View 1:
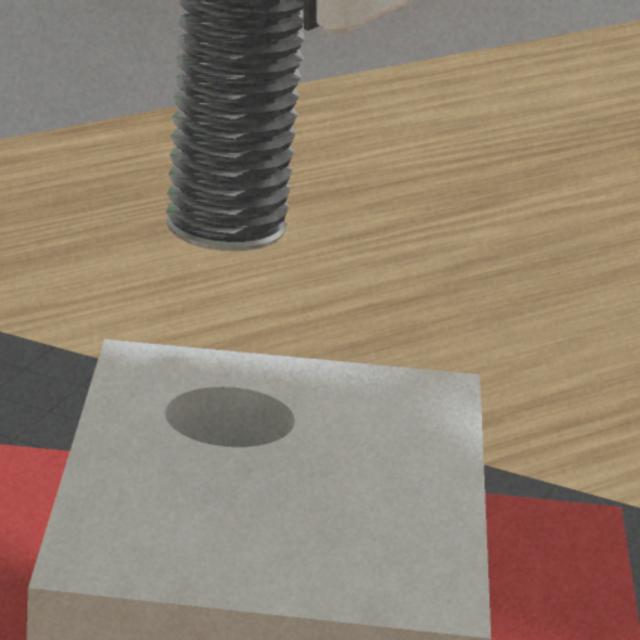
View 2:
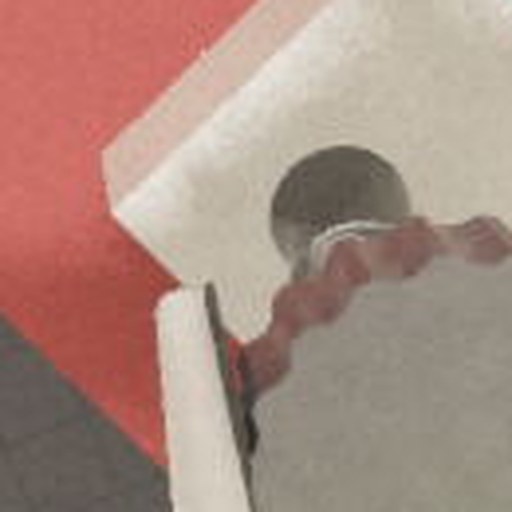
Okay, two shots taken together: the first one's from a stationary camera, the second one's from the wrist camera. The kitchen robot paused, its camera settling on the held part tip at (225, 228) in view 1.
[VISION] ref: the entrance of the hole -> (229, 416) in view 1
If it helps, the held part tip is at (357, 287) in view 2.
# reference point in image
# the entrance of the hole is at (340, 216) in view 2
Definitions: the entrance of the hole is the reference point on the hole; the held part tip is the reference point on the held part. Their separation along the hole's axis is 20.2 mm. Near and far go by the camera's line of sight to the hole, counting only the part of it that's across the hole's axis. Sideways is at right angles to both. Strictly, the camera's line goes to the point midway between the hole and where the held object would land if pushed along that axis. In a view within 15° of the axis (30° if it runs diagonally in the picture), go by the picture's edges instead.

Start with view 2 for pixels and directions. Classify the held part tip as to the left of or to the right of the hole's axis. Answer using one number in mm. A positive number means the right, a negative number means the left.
-2
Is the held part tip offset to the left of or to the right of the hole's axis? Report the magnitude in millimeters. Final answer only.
2 mm left
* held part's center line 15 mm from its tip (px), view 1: (237, 82)
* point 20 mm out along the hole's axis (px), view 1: (243, 233)
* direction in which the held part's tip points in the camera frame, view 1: [-0.03, 0.89, 0.45]
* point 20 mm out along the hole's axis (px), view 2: (376, 276)
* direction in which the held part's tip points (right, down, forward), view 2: [-0.05, -0.35, 0.94]
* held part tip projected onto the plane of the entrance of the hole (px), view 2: (322, 225)
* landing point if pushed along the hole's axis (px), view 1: (212, 412)
